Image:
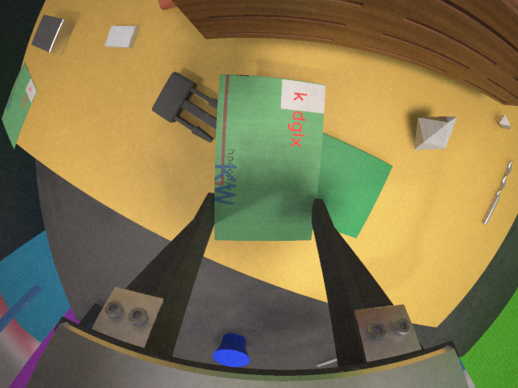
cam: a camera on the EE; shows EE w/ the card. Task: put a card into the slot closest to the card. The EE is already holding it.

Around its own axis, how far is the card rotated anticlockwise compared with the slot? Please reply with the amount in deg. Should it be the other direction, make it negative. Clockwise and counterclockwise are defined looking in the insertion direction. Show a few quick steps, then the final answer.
Across its leading end, its midline runs from (222, 74) to (322, 84)
Matched to the slot, that would run from (223, 76) to (324, 82)
So it's rolled about 9° clockwise
Final answer: -9
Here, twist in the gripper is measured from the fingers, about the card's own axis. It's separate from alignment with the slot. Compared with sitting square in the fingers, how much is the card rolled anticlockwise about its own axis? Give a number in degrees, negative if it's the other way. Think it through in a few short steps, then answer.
Across its leading end, its midline runs from (222, 74) to (322, 84)
Square in the fingers, that would run from (223, 76) to (324, 82)
So it's rolled about 9° clockwise
Final answer: -9
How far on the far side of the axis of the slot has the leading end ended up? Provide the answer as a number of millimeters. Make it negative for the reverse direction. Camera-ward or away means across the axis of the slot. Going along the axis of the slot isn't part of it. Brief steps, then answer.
Leading end at (274, 77), slot at (275, 33)
Gap along the axis ≈ 21.9 mm
Pushed straight in, it lands at (276, 38)
Its miss has a component of 4.3 px further from the camera
Scale that way ≈ 0.68 px/mm
Offset = 4.3 / 0.68 = 6.3 mm
Final answer: 6.3
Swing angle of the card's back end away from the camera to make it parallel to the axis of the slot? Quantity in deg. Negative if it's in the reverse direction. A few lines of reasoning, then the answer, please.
Leading end at (274, 77)
50 mm back along its center line: (268, 175)
If it were straight, that would be at (269, 173)
The difference has a component of 2.1 px nearer to the camera
At about 0.46 px/mm, that's 2.1 / 0.46 = 4.6 mm
Its back end leans asin(4.6 / 50) = 5° that way, so its leading end points further from the camera
Final answer: 5
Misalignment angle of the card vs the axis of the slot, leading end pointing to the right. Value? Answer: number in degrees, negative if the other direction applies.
0
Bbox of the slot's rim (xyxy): [218, 33, 332, 40]
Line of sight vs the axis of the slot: 68 deg
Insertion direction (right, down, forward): [0.04, -0.95, -0.32]
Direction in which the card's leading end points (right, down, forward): [0.06, -0.97, -0.23]
